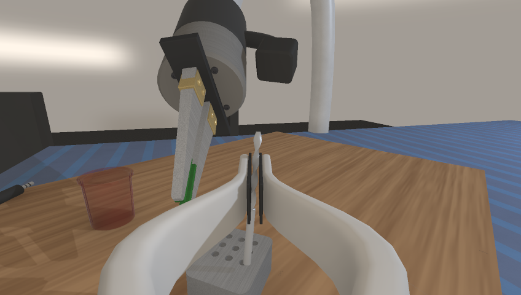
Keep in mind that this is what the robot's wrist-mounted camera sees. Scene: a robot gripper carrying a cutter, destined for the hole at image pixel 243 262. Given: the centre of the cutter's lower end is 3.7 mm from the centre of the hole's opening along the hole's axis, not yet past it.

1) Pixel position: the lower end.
(246, 263)
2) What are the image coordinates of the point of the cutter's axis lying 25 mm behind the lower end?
(251, 212)
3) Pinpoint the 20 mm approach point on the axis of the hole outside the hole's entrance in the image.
(243, 225)
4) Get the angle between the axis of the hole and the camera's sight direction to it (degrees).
48.4
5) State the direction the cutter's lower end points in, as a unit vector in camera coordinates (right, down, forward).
[-0.08, 0.98, 0.18]
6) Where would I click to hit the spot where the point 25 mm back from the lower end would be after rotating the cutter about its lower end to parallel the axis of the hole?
(247, 214)
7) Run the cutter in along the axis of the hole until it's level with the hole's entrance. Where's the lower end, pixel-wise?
(246, 270)
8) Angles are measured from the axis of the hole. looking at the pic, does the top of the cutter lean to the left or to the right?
right
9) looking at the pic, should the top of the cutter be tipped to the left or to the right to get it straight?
left
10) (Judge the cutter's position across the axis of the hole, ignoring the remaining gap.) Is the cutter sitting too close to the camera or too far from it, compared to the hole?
Too close
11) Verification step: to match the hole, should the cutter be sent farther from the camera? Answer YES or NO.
YES
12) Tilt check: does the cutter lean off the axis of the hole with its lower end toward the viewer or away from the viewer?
toward
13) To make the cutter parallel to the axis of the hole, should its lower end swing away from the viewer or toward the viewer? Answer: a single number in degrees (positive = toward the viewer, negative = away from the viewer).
-5.6
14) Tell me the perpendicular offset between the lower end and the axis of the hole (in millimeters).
5.3
